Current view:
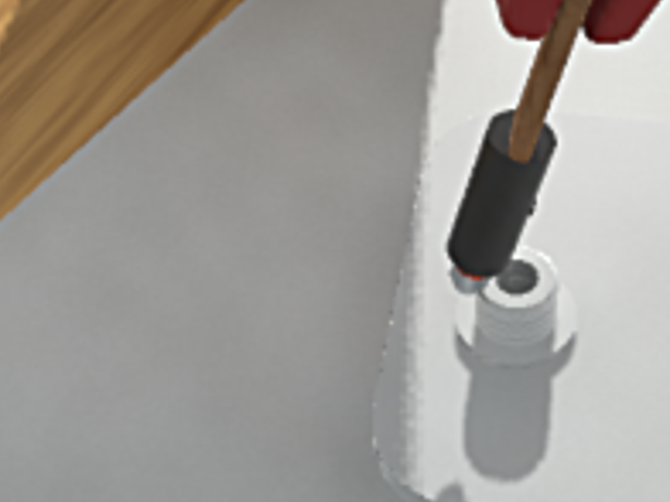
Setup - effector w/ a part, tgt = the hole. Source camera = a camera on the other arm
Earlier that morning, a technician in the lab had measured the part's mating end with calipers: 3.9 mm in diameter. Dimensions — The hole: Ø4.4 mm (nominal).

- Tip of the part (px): (466, 285)
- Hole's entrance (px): (516, 277)
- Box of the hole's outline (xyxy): [494, 259, 539, 295]
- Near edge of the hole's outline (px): (517, 295)
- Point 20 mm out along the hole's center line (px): (518, 134)
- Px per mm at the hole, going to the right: 10.3
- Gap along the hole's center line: 1.5 mm
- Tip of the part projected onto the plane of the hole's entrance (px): (466, 294)
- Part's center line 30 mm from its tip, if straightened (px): (459, 52)

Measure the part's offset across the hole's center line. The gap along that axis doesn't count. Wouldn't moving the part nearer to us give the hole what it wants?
No

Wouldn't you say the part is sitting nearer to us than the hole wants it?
Yes

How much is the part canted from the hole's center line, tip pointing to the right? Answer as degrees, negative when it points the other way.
-15

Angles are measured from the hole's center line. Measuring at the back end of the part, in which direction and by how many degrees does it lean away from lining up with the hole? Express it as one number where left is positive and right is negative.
-15°

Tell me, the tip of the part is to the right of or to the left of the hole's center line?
Left

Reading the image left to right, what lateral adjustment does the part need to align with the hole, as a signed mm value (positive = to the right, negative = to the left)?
+4.9 mm

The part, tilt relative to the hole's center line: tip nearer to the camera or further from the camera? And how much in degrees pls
Nearer, 2 deg

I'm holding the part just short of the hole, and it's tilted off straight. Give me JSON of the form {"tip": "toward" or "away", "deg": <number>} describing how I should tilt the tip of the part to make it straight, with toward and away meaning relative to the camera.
{"tip": "away", "deg": 2}
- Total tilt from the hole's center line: 15 deg
